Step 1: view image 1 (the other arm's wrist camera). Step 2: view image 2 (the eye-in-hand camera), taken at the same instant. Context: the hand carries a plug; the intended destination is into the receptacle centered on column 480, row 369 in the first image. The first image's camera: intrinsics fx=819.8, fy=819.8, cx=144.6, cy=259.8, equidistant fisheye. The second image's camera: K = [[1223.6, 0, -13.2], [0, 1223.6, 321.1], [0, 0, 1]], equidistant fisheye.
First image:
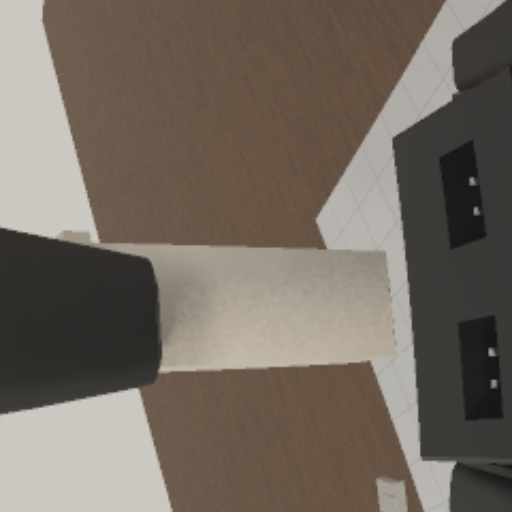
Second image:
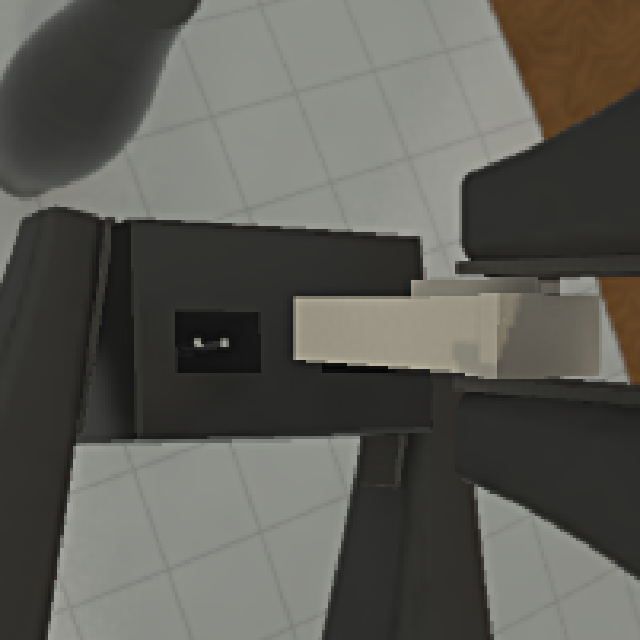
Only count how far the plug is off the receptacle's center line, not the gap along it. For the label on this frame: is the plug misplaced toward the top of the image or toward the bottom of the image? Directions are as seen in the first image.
Top
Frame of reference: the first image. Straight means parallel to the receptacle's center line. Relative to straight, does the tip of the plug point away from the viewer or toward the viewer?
away
